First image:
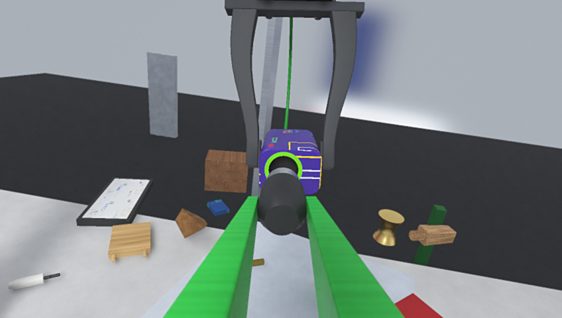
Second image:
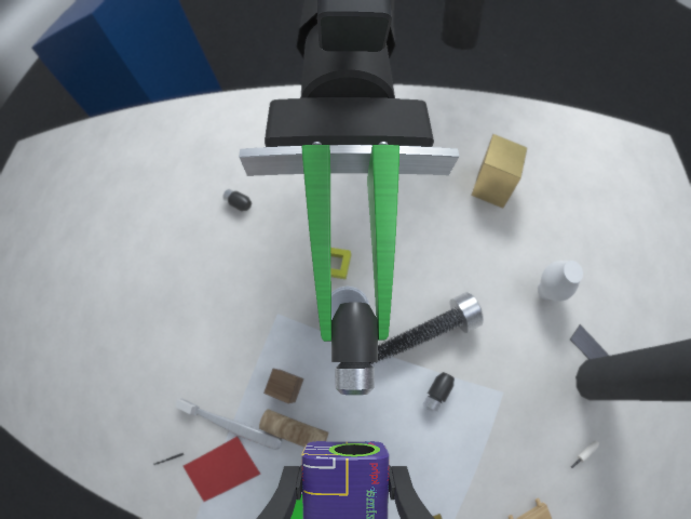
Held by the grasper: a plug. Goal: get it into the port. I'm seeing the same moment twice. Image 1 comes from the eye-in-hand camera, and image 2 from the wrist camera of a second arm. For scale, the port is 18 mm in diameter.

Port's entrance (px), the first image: (283, 170)
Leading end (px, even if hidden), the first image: (282, 181)
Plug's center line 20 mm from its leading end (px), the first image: (282, 198)
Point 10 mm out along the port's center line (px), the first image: (283, 175)
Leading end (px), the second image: (354, 393)
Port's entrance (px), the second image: (354, 449)
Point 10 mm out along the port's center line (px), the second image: (354, 428)
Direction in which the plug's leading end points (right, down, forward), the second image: [0.00, 0.95, -0.30]
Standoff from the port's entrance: 26.3 mm
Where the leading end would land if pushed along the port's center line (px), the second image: (354, 451)
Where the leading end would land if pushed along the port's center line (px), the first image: (283, 165)

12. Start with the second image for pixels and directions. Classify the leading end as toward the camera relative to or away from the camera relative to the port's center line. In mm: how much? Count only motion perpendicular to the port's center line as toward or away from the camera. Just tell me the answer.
2.7 mm toward

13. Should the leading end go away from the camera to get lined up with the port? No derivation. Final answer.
Yes

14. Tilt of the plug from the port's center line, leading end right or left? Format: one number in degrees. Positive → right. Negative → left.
0.2

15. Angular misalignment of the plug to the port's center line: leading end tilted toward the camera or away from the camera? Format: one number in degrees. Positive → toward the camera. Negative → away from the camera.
1.1

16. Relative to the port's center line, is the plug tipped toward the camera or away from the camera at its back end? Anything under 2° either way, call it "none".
none

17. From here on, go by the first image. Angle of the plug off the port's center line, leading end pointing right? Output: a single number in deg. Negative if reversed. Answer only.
-0.1
